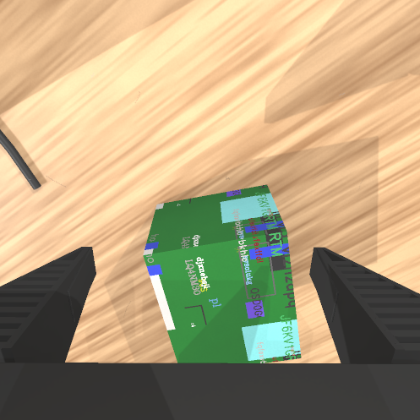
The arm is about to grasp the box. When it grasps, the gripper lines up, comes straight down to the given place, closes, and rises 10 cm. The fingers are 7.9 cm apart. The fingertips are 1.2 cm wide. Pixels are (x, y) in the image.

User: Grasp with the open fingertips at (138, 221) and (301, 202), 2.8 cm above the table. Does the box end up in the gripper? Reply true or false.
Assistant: true
